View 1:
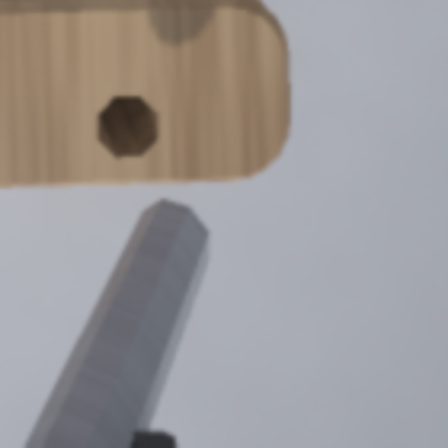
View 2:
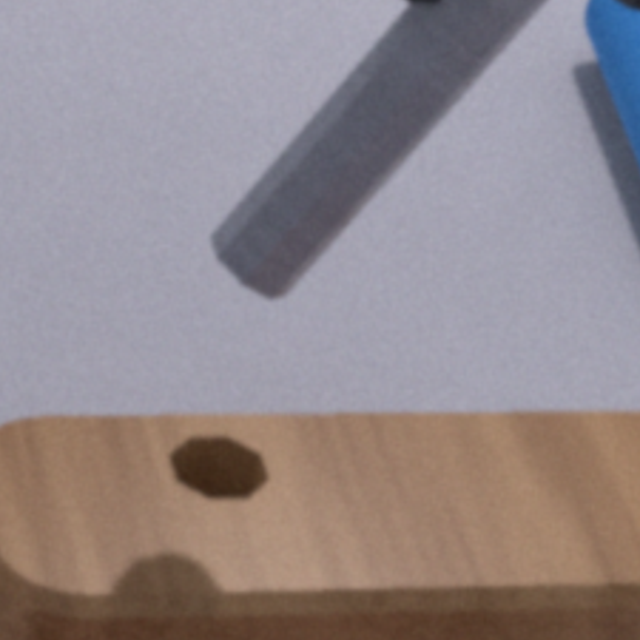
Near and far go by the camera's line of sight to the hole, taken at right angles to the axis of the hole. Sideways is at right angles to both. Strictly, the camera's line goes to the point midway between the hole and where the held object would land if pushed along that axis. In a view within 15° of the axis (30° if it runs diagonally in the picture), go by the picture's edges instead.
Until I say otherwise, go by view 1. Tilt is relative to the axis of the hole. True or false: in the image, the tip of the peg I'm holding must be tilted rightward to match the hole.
False
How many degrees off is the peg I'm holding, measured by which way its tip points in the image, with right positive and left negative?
28°
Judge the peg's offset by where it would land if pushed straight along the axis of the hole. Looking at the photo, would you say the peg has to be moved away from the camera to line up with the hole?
No
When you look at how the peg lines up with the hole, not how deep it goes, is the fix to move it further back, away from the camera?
No
